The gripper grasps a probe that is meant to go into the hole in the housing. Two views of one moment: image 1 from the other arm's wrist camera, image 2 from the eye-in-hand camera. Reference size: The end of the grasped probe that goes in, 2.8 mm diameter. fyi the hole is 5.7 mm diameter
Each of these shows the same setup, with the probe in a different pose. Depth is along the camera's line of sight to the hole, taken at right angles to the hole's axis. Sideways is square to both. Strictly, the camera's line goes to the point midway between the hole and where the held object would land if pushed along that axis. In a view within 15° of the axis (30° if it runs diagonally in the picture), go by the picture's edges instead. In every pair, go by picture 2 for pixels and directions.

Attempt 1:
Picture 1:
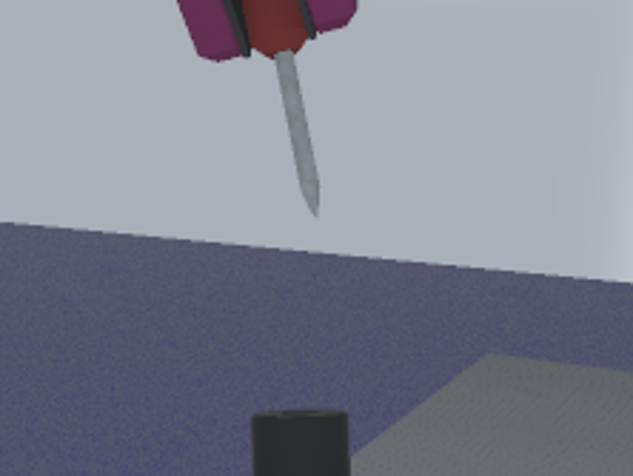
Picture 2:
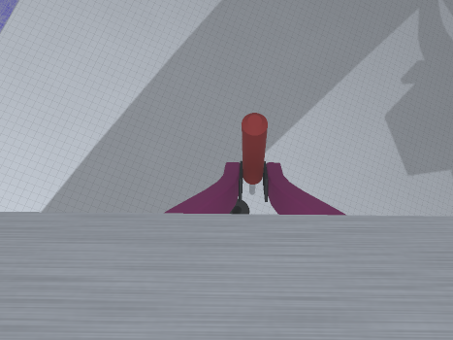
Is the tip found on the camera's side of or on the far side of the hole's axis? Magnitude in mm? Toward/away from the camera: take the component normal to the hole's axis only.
1.6 mm to the far side
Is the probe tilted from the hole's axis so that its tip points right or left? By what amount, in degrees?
9° right
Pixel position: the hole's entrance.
(236, 210)
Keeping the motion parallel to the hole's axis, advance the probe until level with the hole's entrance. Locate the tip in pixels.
(242, 210)

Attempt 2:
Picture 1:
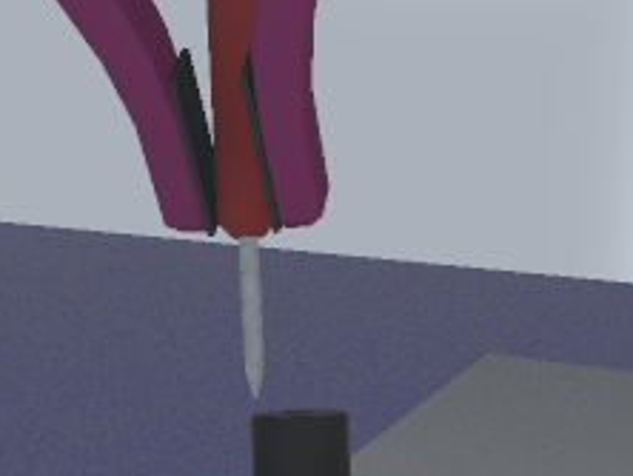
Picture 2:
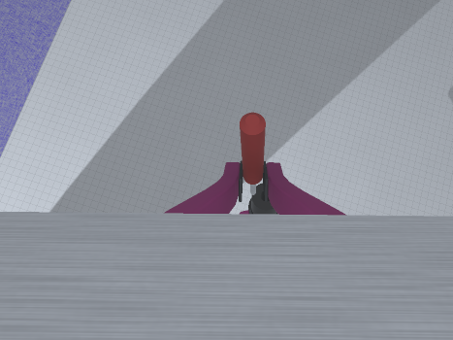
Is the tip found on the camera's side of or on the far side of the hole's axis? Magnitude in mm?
0.9 mm to the camera's side
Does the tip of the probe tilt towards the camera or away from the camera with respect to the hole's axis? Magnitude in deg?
0°
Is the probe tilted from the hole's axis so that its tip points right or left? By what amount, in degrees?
1° right
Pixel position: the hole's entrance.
(266, 195)
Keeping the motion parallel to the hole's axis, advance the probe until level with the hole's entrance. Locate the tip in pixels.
(253, 196)

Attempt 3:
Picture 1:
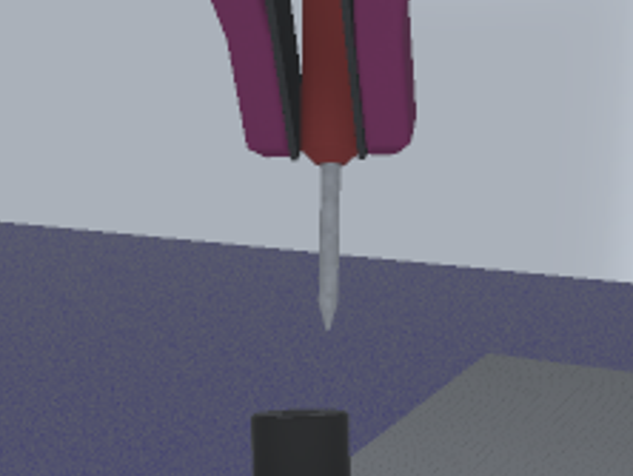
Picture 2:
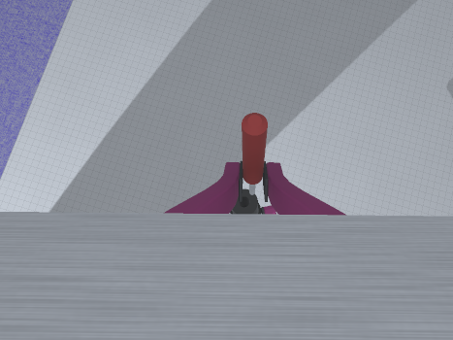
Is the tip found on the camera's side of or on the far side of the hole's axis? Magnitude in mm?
0.6 mm to the camera's side
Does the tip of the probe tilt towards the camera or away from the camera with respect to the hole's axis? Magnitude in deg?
1° towards
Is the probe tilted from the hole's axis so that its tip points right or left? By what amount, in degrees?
2° left
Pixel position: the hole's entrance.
(244, 201)
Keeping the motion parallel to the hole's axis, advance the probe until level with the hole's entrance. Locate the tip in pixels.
(252, 201)
